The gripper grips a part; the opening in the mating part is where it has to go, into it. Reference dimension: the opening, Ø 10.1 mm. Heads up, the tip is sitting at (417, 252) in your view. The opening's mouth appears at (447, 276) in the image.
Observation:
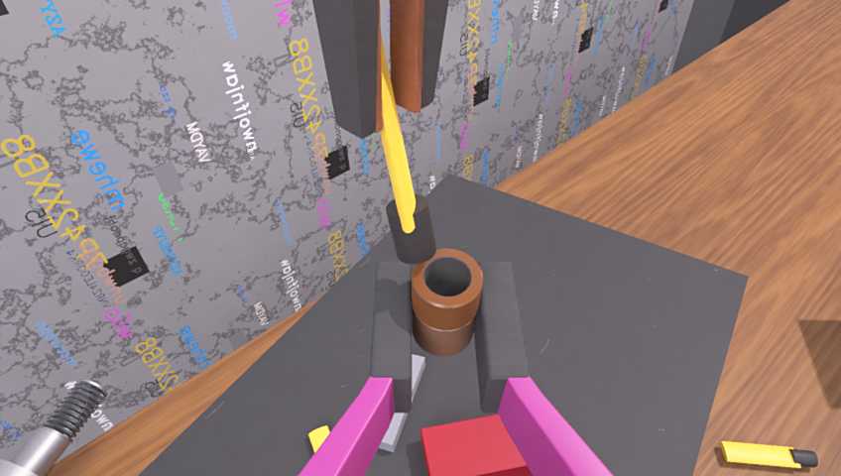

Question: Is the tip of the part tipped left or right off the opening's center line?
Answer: Right

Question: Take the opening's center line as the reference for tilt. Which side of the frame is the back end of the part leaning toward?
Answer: Left

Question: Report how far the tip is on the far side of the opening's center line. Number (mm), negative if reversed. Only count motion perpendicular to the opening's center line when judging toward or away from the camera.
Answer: 4.1

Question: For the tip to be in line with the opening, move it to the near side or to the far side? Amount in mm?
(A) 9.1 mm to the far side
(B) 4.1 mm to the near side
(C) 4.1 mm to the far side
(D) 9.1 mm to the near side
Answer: B

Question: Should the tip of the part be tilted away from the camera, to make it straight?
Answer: Yes

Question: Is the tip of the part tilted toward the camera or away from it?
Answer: toward
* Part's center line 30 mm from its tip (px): (388, 122)
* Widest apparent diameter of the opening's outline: 47 px
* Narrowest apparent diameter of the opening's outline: 39 px
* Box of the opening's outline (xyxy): [424, 257, 470, 295]
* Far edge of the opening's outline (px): (447, 257)
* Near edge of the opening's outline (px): (446, 295)
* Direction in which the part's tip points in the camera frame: [0.18, 0.82, 0.54]
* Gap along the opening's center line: 2.3 mm
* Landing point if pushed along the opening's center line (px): (416, 259)
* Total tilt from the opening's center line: 22°
